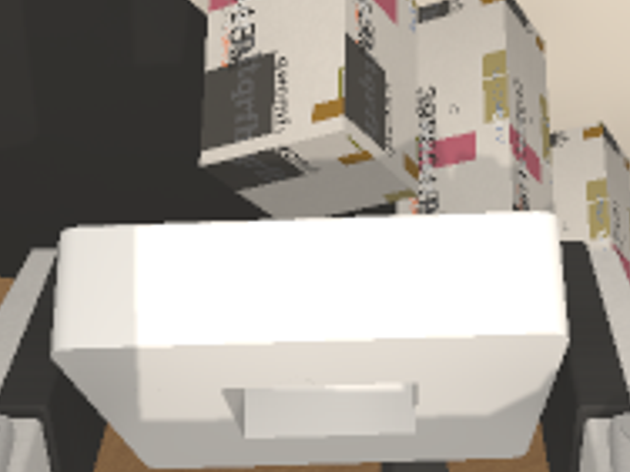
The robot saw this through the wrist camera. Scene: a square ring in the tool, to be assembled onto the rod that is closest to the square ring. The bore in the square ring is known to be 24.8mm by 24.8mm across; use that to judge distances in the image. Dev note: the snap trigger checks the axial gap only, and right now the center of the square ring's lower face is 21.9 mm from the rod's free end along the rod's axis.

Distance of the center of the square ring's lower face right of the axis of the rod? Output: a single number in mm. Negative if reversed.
1.9
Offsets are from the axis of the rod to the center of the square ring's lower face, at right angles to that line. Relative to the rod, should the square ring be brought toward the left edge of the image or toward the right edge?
It should be brought toward the left edge.
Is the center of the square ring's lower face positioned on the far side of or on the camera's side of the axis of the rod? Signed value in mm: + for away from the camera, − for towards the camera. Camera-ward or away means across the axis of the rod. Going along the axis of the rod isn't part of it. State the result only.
-5.3
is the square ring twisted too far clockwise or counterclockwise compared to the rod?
clockwise
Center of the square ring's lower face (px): (323, 306)
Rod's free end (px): (312, 181)
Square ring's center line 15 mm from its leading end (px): (324, 410)
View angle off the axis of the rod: 64.2 degrees
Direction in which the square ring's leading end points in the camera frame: [-0.03, -0.93, 0.36]
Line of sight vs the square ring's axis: 69.2 degrees
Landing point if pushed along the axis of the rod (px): (325, 166)
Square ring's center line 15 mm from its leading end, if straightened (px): (321, 410)
